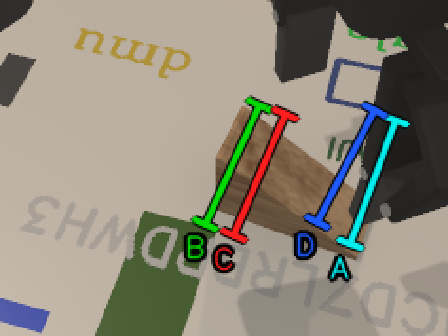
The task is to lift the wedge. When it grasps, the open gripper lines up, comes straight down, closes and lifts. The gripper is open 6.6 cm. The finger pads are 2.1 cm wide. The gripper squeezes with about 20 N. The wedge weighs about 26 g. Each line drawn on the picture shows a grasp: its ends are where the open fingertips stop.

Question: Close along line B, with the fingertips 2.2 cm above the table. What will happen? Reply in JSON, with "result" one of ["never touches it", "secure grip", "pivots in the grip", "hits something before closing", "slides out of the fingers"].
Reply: {"result": "secure grip"}
